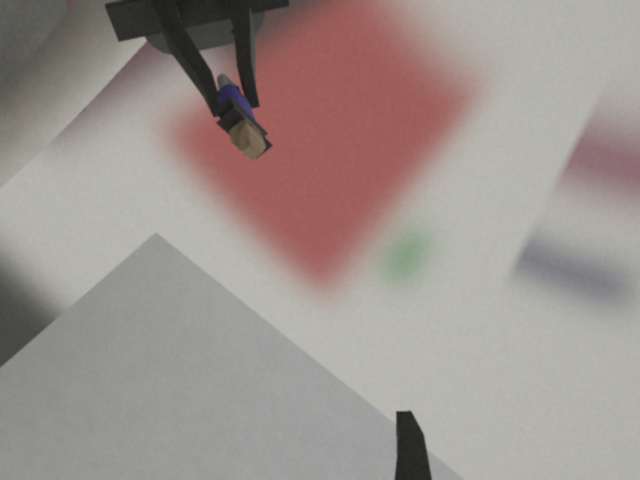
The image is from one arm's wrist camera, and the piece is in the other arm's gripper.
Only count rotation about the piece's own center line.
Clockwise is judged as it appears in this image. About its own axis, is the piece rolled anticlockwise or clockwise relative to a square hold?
Anticlockwise
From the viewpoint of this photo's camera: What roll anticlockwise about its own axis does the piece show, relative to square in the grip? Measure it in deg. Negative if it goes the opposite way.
30
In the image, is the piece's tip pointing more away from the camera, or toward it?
Toward
